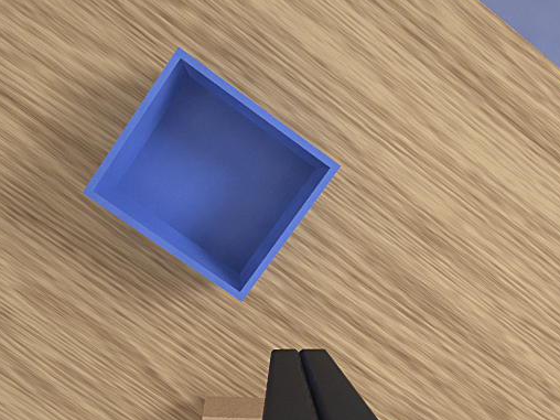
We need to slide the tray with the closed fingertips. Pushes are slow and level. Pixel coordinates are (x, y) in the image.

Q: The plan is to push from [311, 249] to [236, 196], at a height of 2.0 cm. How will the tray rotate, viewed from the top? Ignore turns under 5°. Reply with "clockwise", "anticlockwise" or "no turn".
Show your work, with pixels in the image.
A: In the image, it goes mostly left.
The center of mass is at [214, 178].
The push's line passes through the center of mass.
Pushing left, through the center of mass, slides it with almost no turn.
Answer: no turn
